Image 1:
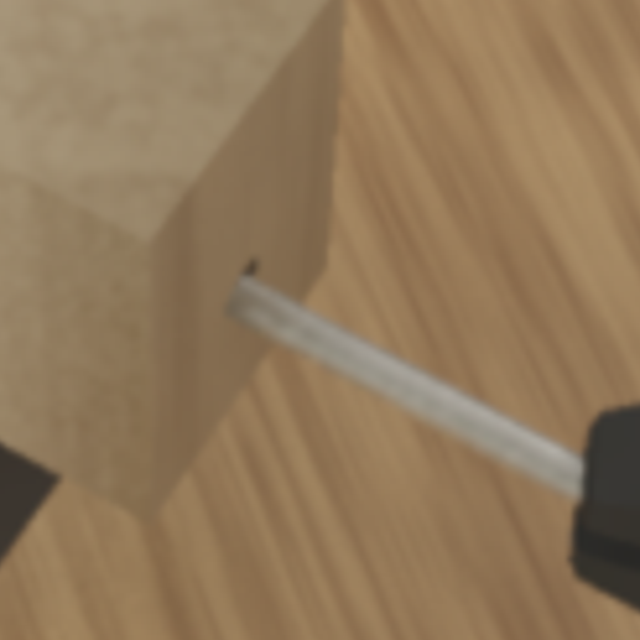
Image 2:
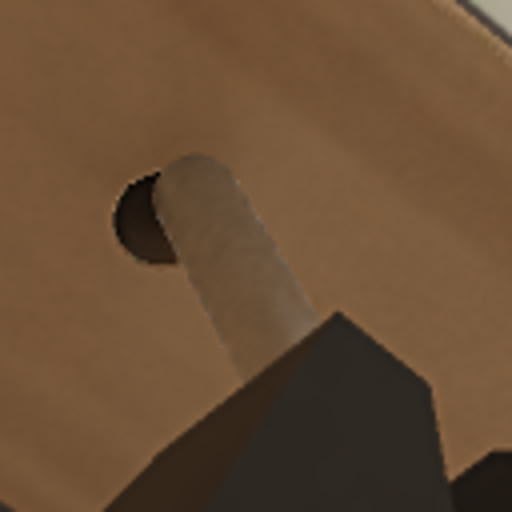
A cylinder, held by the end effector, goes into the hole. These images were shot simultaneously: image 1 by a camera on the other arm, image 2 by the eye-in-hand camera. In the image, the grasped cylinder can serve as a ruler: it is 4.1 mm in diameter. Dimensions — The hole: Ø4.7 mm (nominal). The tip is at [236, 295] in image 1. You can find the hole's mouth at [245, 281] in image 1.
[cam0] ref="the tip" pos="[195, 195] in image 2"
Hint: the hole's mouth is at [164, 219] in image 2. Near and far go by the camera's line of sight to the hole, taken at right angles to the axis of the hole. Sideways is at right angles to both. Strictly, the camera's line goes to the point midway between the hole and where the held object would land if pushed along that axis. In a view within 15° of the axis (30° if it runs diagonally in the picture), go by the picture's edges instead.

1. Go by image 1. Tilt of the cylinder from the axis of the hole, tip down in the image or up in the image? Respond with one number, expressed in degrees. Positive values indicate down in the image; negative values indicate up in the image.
0
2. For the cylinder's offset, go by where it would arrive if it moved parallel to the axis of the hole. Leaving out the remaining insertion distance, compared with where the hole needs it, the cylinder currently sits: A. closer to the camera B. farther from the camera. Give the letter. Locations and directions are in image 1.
A
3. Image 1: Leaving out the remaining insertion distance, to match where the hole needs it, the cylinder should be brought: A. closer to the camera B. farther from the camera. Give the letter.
B
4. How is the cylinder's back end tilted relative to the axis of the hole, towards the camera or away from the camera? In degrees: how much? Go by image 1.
0°
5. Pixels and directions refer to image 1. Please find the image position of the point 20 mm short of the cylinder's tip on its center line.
[429, 400]
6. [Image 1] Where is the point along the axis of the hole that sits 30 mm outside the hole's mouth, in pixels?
[538, 436]
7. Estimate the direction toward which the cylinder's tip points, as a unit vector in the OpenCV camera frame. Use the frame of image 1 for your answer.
[-0.86, -0.40, 0.31]
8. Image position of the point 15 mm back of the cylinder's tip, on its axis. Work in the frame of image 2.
[253, 301]
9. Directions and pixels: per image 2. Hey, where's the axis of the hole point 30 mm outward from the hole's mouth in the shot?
[281, 470]
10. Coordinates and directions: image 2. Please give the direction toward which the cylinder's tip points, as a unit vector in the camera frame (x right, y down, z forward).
[-0.28, -0.34, 0.90]
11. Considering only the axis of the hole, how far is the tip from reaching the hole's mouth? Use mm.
0 mm
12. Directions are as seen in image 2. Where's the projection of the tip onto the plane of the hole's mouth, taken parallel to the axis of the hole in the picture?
[194, 194]
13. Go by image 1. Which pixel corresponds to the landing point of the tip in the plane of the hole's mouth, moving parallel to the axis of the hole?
[235, 294]
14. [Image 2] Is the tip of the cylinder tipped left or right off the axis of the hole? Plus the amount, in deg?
1° left
